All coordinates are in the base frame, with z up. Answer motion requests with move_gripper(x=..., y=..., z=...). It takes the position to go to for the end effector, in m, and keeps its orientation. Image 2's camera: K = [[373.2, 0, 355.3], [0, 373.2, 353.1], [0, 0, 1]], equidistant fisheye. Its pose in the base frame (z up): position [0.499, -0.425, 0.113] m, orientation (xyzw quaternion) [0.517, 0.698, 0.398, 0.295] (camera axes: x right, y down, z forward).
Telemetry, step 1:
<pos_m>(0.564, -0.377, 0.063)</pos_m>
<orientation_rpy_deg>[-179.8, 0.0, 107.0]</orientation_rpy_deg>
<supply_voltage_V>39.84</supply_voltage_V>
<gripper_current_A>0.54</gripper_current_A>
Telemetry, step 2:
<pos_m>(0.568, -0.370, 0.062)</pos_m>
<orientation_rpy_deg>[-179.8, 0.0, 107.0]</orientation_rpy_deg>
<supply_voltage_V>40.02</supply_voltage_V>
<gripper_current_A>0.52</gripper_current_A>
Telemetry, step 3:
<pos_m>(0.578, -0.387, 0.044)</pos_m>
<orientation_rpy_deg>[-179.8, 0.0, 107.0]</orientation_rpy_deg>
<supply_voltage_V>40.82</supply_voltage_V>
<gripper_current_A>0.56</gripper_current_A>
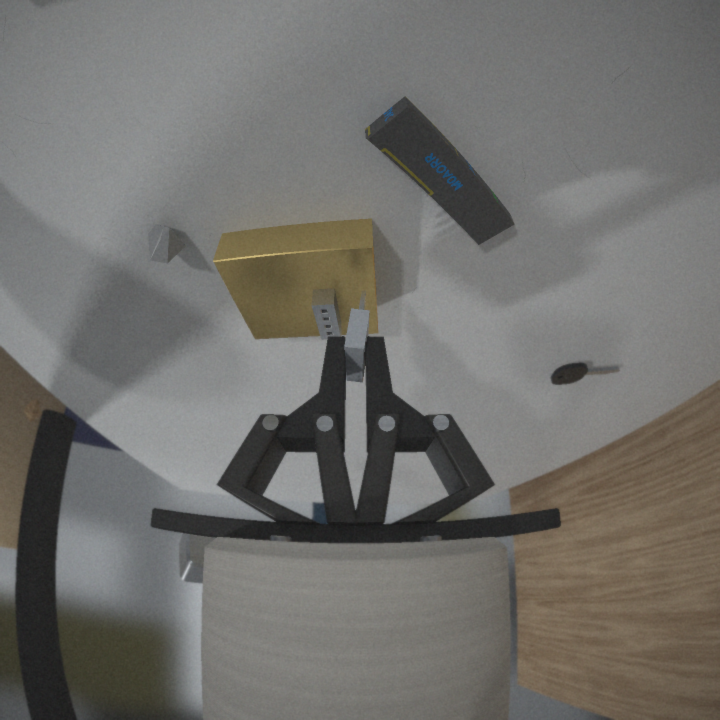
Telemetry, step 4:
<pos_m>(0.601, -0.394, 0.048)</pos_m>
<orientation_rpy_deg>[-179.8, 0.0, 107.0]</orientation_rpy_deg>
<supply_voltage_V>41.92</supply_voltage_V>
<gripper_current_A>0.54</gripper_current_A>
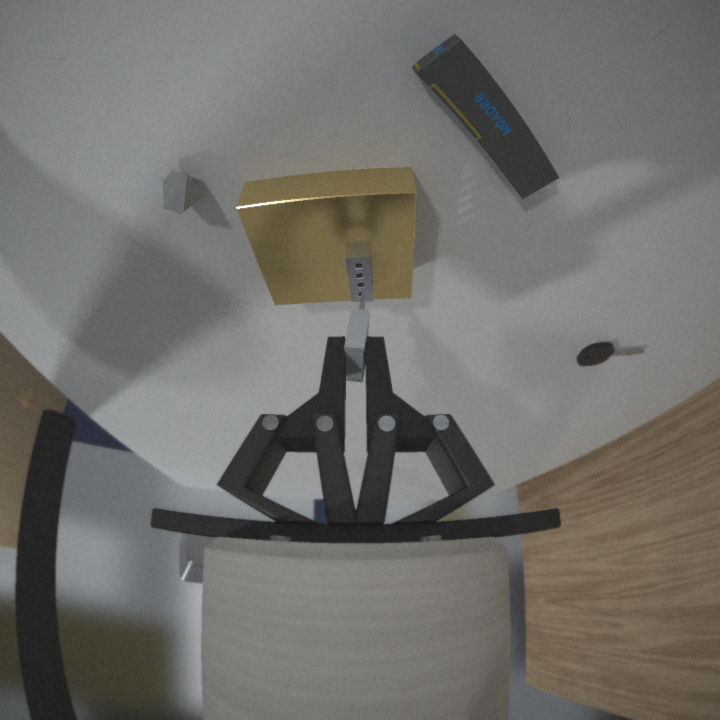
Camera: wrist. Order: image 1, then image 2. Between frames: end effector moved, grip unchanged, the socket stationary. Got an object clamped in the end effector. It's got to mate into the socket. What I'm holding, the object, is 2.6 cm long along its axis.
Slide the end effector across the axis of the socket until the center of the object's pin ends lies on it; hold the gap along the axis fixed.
move_gripper(x=0.593, y=-0.398, z=0.048)
